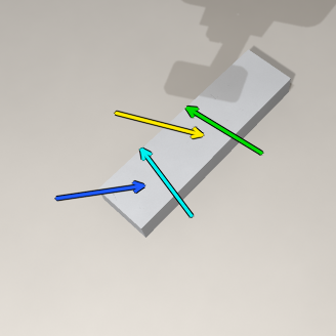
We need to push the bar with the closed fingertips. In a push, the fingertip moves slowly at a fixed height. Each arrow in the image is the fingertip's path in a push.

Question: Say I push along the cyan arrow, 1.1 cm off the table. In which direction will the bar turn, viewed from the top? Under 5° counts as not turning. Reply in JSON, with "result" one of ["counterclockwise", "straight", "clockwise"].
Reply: {"result": "clockwise"}
